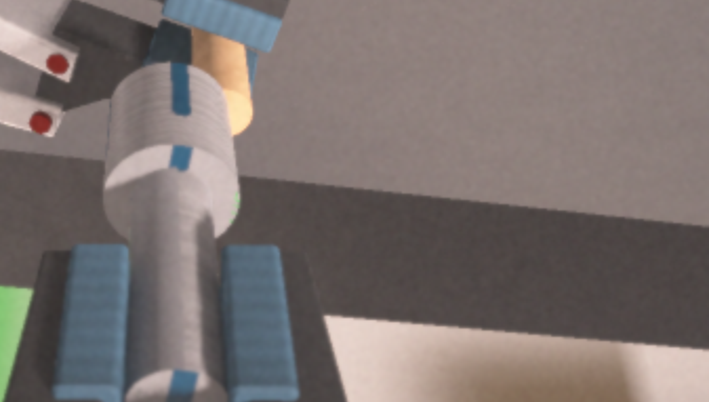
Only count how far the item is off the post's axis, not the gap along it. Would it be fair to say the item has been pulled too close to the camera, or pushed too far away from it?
pulled
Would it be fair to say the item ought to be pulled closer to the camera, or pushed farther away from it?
pushed
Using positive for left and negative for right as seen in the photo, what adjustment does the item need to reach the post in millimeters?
-9.2 mm
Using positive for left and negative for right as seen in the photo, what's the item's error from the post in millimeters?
+9.2 mm
